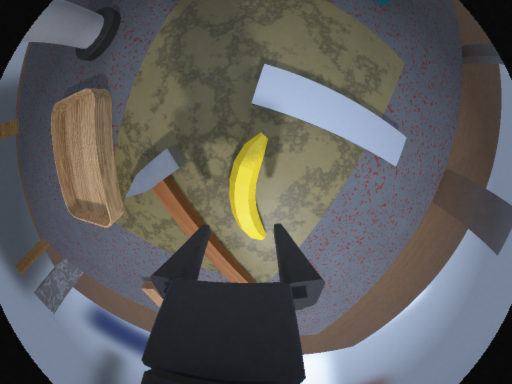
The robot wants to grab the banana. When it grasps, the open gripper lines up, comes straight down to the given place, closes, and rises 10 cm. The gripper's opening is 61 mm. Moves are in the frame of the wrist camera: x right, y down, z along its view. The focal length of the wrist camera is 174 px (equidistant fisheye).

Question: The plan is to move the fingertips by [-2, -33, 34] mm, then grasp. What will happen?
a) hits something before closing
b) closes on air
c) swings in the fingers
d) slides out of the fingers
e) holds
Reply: e

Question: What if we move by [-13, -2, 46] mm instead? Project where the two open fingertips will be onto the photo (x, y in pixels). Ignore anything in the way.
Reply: [210, 219] and [259, 219]

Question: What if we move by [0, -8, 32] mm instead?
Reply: [217, 216] and [270, 215]

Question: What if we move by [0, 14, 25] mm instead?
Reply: [216, 236] and [271, 236]

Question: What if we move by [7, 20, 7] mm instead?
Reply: [219, 247] and [279, 246]

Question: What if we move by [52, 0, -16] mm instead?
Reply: [265, 234] and [331, 230]

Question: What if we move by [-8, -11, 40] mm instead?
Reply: [212, 212] and [263, 212]

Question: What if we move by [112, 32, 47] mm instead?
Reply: [308, 245] and [349, 240]

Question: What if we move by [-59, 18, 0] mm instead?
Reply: [159, 242] and [212, 246]
